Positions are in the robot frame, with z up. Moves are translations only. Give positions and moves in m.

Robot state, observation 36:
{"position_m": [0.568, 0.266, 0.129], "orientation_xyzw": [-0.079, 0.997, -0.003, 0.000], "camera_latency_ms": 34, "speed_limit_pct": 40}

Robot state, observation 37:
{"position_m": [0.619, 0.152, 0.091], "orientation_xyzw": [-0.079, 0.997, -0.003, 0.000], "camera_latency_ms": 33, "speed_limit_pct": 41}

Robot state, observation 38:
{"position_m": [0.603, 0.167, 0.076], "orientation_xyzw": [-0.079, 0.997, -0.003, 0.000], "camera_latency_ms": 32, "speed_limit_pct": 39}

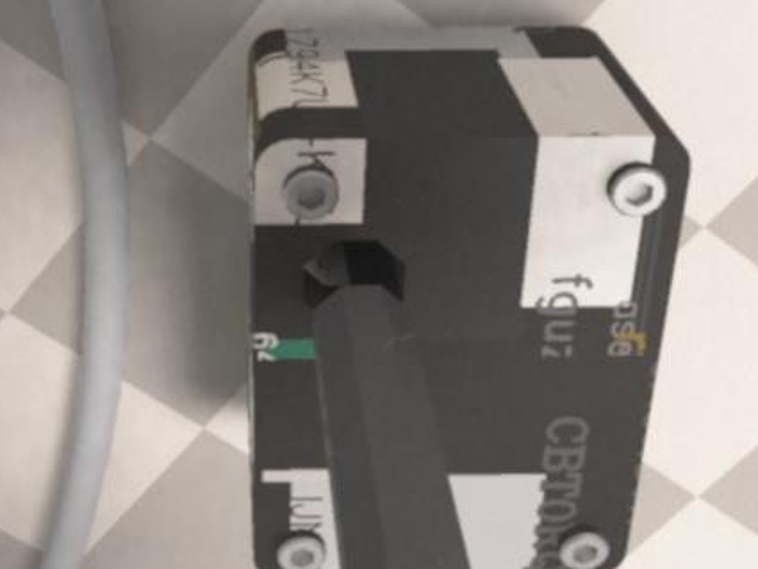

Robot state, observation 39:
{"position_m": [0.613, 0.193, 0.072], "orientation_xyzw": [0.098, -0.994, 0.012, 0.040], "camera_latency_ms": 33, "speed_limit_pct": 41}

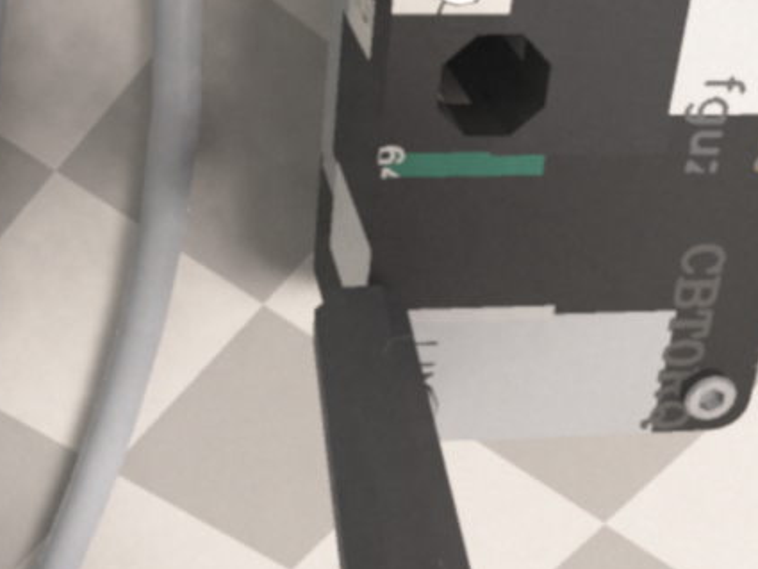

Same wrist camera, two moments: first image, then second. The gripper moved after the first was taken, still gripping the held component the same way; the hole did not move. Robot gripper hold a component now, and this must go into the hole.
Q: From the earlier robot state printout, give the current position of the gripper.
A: [0.613, 0.193, 0.072]
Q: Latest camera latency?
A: 33 ms
